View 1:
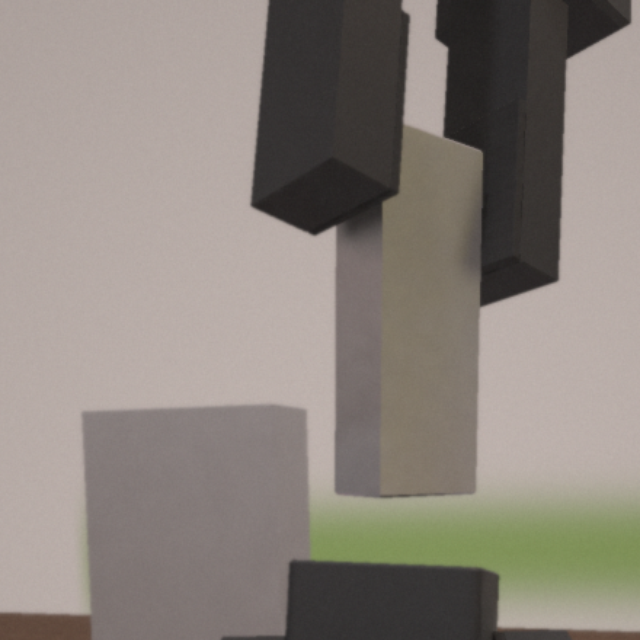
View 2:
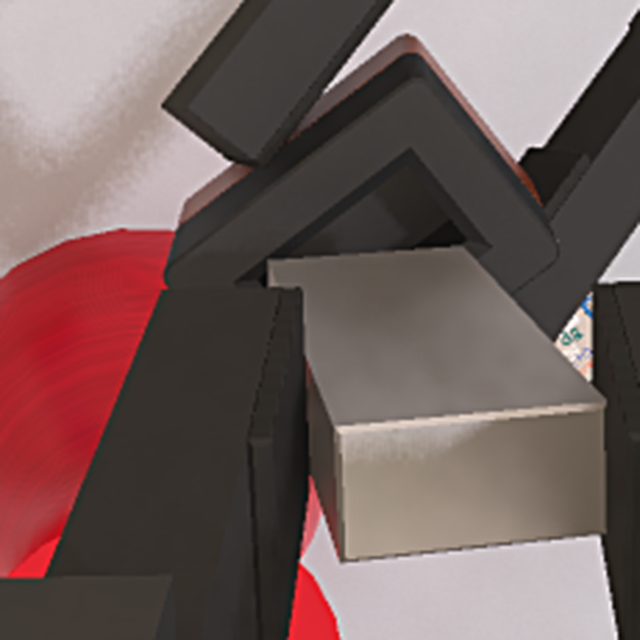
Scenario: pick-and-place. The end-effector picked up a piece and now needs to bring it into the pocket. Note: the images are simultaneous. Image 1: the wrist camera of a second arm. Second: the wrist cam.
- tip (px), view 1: (406, 494)
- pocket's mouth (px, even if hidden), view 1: (405, 566)
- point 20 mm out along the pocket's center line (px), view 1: (411, 431)
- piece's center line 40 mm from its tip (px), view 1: (410, 213)
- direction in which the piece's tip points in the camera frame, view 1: [-0.01, 1.00, 0.09]
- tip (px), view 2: (367, 300)
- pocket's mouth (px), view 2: (362, 265)
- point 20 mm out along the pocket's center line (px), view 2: (366, 336)
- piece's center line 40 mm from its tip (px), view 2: (447, 436)
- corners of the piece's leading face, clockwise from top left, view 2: (267, 259), (461, 245), (464, 340), (271, 357)
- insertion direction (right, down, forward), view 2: [-0.06, -0.23, 0.97]
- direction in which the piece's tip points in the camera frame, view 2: [-0.19, -0.13, 0.97]
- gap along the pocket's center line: 10.5 mm
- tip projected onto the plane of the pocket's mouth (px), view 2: (365, 265)
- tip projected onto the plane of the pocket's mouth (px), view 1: (403, 566)

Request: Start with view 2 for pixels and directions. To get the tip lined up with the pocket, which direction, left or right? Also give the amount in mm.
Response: left, 0.3 mm

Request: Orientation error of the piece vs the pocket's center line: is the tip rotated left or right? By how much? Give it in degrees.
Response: left, 8°

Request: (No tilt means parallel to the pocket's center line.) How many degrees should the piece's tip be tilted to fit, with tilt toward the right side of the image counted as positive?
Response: 8°

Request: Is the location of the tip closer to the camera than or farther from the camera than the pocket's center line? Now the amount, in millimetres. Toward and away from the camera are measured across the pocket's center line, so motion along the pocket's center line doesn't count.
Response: 0.0 mm

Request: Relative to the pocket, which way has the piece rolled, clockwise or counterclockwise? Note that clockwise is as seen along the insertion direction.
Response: clockwise

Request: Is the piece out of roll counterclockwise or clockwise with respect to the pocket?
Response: clockwise

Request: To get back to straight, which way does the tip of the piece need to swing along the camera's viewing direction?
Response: Toward the camera

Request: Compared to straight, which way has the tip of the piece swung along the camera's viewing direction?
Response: Away from the camera

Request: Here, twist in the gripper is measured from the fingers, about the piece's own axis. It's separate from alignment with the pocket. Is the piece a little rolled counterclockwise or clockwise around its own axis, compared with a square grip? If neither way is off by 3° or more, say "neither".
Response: neither

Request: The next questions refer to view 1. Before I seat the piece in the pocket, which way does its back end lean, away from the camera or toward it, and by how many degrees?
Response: Toward the camera, by 9 degrees.

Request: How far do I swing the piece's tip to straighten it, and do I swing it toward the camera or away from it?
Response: 9°, toward the camera
